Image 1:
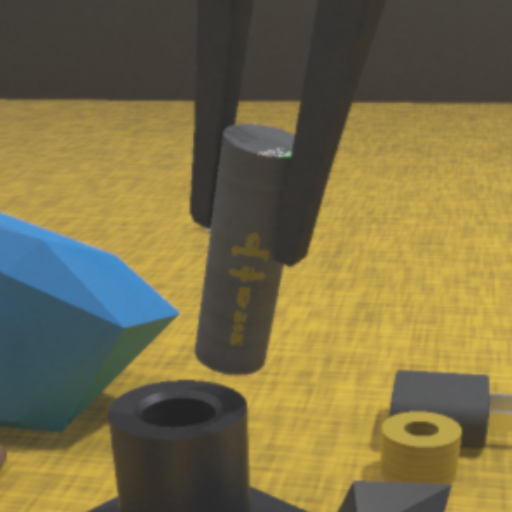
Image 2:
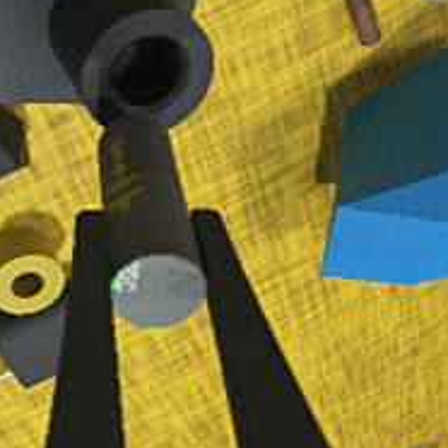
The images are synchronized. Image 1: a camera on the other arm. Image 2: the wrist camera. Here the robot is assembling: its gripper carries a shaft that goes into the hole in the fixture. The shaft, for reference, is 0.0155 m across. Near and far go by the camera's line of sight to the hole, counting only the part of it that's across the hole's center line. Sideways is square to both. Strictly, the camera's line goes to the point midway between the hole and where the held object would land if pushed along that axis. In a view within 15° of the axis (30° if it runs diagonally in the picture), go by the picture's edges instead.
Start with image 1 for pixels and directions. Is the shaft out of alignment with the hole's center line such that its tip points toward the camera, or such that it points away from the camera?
away

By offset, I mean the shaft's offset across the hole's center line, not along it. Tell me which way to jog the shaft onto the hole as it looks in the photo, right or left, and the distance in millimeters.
Left, 11.9 millimeters

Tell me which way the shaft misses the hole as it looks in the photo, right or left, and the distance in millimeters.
Right, 11.9 millimeters

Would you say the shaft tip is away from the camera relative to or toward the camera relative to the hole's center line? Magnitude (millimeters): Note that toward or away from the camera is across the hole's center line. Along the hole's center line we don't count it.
5.4 mm away

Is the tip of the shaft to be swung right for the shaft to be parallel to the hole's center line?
yes

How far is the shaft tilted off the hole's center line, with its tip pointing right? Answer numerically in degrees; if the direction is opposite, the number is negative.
-9.7

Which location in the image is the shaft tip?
(230, 355)

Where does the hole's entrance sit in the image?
(178, 407)

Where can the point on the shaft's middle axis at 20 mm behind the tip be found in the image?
(243, 270)

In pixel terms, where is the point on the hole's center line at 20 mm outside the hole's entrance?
(171, 318)

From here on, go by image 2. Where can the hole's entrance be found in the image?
(149, 75)

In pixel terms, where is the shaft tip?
(134, 148)

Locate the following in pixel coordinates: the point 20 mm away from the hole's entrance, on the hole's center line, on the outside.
(184, 121)

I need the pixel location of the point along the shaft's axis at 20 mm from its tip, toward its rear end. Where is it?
(143, 202)

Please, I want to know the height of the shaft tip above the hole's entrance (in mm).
9.2

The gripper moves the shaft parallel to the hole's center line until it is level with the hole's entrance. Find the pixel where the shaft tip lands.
(120, 126)

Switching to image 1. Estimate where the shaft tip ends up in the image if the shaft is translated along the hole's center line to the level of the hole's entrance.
(231, 394)

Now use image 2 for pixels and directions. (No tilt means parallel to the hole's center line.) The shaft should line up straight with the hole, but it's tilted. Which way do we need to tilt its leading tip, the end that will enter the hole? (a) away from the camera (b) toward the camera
b

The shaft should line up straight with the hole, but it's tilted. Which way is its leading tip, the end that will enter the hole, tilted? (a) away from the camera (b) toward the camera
a
